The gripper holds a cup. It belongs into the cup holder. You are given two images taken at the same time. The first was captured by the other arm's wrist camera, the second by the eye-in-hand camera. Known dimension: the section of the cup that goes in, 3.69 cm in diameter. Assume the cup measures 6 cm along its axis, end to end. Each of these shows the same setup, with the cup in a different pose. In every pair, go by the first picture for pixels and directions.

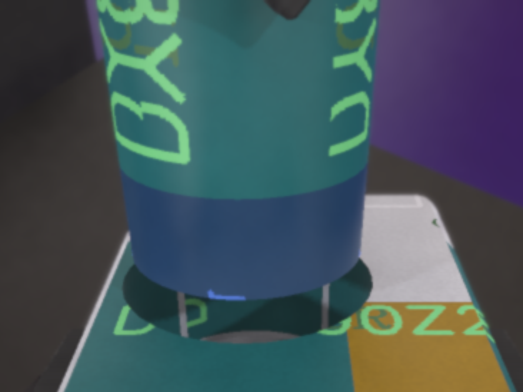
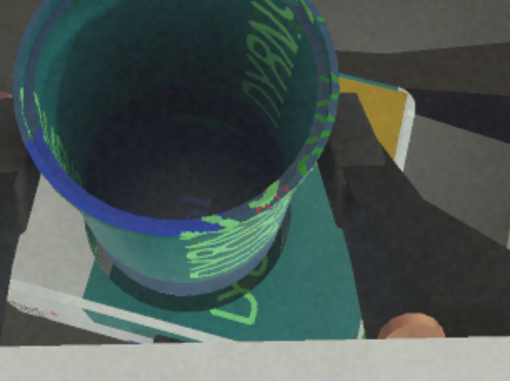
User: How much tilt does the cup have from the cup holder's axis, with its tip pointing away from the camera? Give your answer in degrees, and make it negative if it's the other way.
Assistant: 0
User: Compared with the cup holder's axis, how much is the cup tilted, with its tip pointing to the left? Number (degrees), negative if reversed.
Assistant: 0
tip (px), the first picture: (247, 245)

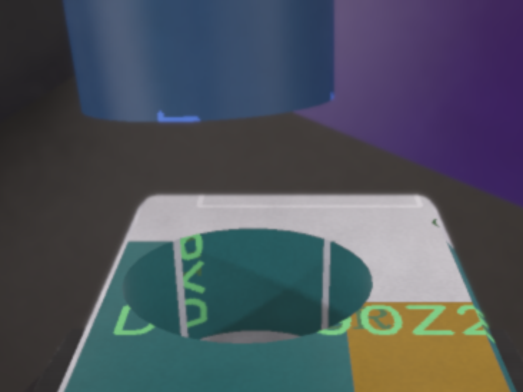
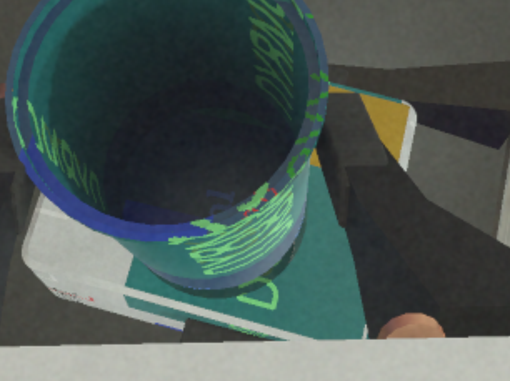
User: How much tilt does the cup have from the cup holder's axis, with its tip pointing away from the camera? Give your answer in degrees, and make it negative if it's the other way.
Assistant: -7
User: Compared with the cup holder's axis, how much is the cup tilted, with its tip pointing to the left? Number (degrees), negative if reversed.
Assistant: -2
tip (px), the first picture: (209, 101)

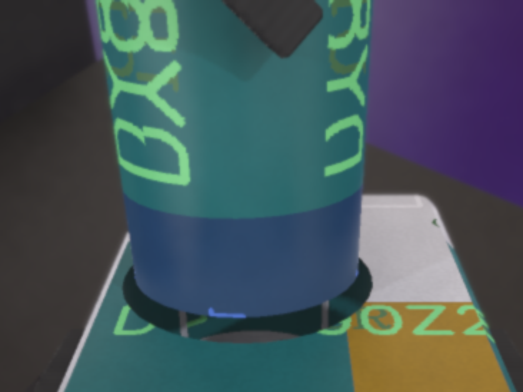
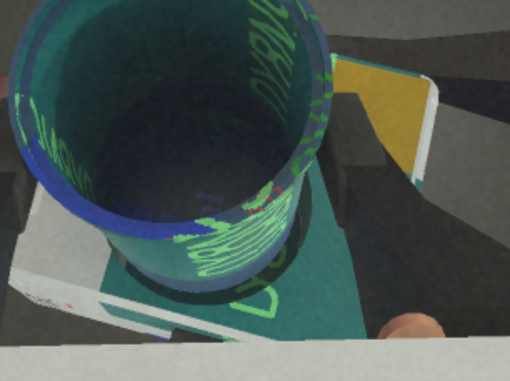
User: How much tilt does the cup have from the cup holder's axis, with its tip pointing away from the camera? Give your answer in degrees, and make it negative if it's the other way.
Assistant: -3
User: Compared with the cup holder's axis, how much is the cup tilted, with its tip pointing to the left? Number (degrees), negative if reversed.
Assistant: -1
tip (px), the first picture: (247, 267)
